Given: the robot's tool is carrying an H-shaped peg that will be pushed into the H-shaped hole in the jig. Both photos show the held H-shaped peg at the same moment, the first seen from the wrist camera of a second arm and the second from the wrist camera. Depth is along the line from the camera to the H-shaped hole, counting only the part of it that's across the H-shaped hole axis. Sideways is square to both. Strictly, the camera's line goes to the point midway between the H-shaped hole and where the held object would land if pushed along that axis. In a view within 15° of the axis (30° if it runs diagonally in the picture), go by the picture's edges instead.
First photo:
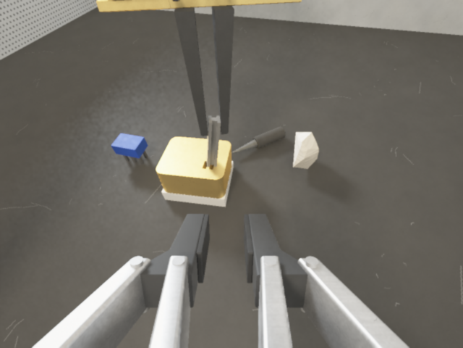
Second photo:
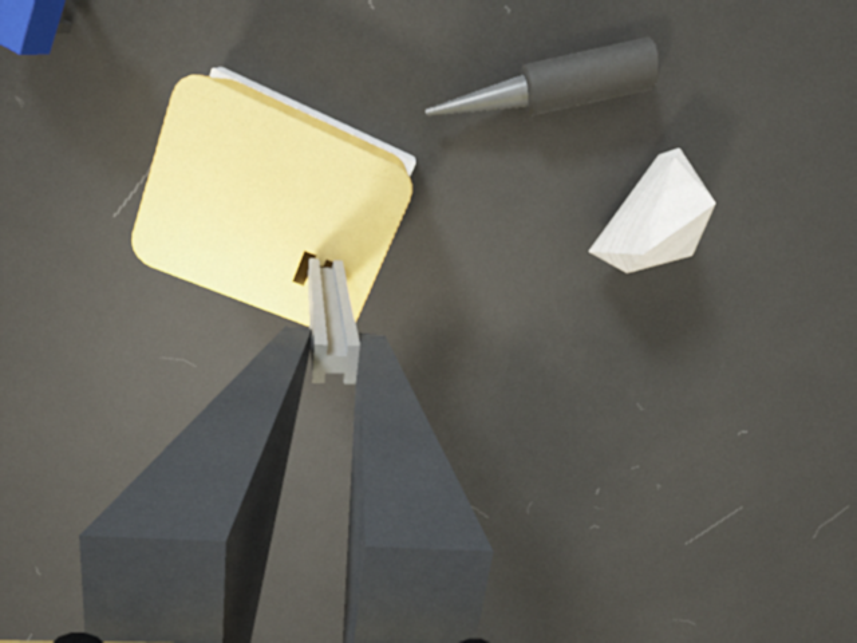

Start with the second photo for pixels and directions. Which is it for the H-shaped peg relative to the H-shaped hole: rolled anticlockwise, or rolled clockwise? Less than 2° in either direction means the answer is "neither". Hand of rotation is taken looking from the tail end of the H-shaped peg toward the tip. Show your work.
Across its tip, its midline runs from (308, 273) to (341, 275)
Matched to the H-shaped hole, that would run from (309, 269) to (340, 279)
So it's rolled about 17° anticlockwise
Answer: anticlockwise
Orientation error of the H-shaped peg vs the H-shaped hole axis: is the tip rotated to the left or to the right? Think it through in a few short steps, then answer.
Tip at (325, 274)
50 mm back along its center line: (333, 343)
If it were straight, that would be at (307, 332)
The difference has a component of 28.4 px to the right
At about 3.88 px/mm, that's 28.4 / 3.88 = 7.3 mm
Its tail end leans asin(7.3 / 50) = 8° that way, so its tip points to the left
Answer: left
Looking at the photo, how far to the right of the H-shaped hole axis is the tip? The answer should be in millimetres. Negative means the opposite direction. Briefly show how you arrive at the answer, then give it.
Tip at (325, 274), H-shaped hole at (314, 272)
Gap along the axis ≈ 2.1 mm
Pushed straight in, it lands at (325, 272)
Its miss has a component of 10.1 px to the right
Scale that way ≈ 2.97 px/mm
Offset = 10.1 / 2.97 = 3.4 mm
Answer: 3.4
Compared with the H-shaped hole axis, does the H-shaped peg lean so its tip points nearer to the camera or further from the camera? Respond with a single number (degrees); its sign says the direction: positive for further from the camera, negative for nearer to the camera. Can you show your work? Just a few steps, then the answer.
Tip at (325, 274)
50 mm back along its center line: (333, 343)
If it were straight, that would be at (307, 332)
The difference has a component of 3.6 px further from the camera
At about 3.5 px/mm, that's 3.6 / 3.5 = 1.0 mm
Its tail end leans asin(1.0 / 50) = 1° that way, so its tip points nearer to the camera
Answer: -1
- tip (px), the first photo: (211, 163)
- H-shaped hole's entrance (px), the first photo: (208, 165)
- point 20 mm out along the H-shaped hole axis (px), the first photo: (206, 152)
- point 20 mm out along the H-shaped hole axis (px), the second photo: (307, 291)
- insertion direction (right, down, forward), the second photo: [-0.08, -0.37, 0.92]
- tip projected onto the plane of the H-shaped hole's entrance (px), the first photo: (211, 164)
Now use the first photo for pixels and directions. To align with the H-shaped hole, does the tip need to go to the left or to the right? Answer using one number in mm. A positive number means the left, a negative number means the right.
3.6
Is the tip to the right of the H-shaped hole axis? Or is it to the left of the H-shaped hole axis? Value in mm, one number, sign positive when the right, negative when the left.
3.6
